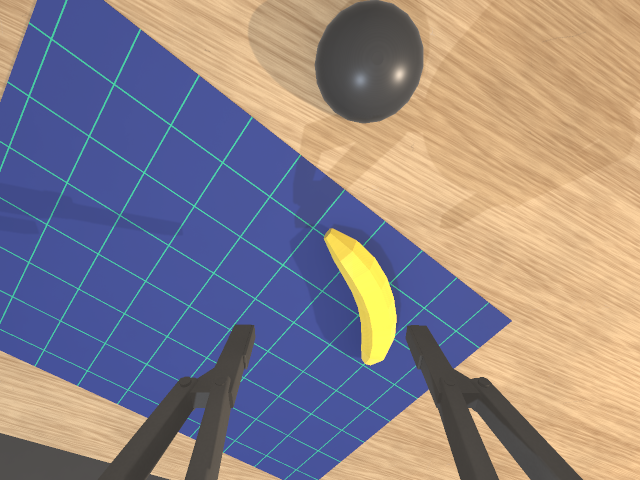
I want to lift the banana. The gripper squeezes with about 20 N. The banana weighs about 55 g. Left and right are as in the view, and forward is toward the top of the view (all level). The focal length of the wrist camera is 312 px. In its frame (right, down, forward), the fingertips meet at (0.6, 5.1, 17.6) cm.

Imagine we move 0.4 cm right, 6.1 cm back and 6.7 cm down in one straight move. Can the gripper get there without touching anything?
No.
